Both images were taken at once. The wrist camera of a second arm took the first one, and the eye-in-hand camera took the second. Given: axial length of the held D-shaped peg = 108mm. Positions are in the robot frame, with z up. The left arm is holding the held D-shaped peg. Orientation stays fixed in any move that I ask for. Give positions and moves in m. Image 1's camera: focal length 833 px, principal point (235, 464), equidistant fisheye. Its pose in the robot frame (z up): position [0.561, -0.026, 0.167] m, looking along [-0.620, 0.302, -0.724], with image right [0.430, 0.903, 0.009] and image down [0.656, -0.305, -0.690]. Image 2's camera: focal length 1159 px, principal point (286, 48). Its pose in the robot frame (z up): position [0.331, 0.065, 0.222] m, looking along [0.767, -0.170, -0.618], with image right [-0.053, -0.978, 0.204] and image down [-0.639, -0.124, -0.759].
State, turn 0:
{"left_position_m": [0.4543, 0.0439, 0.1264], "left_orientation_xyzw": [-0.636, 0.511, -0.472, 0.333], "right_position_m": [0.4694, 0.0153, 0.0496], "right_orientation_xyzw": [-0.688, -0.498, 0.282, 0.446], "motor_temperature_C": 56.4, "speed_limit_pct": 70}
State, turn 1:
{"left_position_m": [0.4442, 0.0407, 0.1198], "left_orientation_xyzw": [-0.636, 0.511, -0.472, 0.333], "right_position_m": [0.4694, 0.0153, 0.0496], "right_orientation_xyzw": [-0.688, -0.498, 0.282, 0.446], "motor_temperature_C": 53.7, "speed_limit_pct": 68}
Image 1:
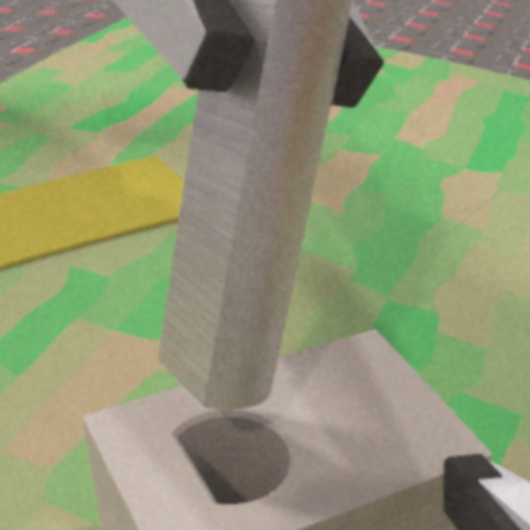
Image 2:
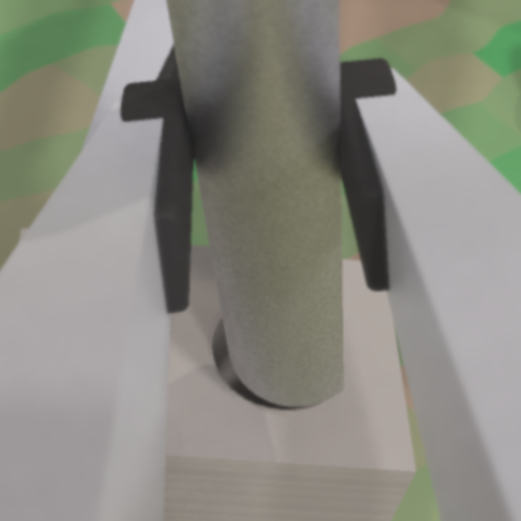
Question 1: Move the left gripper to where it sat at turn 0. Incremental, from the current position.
[0.0101, 0.0032, 0.0066]

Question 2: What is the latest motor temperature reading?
53.7 C
